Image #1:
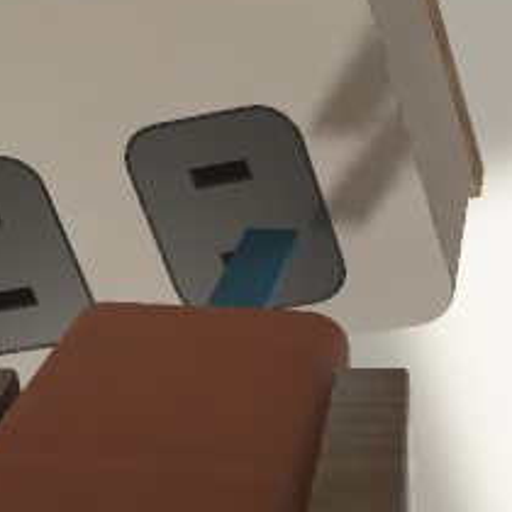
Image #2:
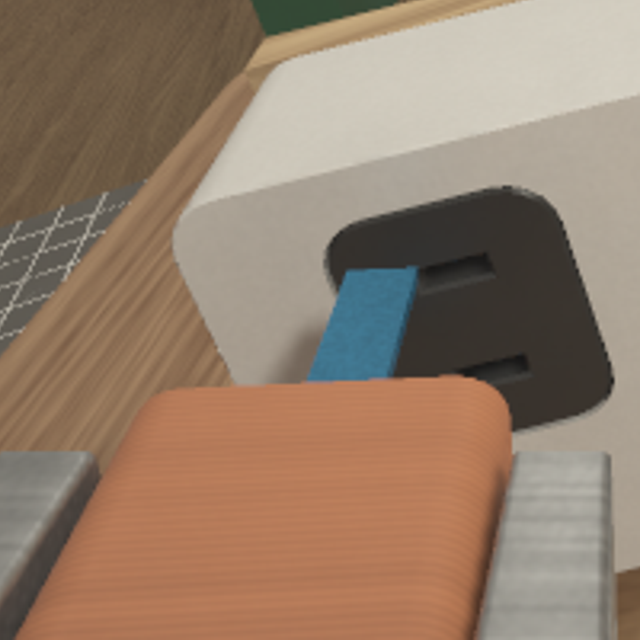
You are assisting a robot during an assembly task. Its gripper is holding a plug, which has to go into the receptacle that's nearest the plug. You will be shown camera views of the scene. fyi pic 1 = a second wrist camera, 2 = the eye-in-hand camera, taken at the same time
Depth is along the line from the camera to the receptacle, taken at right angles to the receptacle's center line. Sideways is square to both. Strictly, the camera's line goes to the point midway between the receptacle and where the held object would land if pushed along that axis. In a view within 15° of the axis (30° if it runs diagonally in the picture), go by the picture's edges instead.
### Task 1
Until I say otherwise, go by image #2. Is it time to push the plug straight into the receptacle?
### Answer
Not yet. Twist the plug 14 degrees counterclockwise, as seen from its back end. Shift the plug 7.6 mm right and 2.5 mm away from the camera. Then guide it straight in.
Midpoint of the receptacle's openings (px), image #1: (236, 216)
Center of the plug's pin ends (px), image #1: (277, 276)
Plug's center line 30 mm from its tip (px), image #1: (179, 497)
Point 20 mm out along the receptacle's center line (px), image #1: (172, 329)
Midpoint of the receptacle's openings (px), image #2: (473, 324)
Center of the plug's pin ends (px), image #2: (389, 329)
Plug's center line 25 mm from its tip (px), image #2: (320, 568)
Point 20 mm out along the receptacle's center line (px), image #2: (440, 491)
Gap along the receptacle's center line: 5.5 mm
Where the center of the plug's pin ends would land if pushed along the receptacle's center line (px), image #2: (401, 290)
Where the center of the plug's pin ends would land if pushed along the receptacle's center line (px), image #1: (290, 248)

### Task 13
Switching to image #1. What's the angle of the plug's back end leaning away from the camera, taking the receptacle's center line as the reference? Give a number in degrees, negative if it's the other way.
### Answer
0
